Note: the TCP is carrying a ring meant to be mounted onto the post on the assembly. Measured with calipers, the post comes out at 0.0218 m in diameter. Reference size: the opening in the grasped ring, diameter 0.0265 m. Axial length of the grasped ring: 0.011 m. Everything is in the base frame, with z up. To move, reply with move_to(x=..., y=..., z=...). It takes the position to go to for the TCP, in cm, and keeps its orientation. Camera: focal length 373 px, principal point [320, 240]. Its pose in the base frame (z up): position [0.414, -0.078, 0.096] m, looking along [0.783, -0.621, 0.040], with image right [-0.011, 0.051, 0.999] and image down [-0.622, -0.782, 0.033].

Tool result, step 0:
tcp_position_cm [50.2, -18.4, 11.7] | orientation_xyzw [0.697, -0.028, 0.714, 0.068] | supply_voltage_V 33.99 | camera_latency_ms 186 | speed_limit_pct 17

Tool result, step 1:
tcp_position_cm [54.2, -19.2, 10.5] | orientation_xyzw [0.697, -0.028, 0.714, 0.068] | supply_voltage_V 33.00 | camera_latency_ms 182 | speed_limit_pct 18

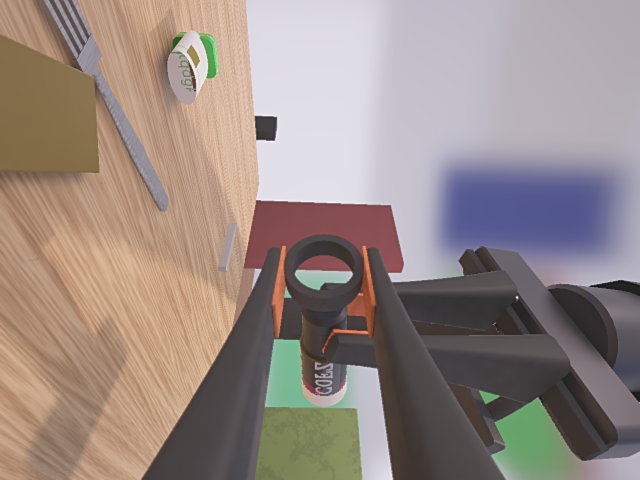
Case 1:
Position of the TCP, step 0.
[50.2, -18.4, 11.7]
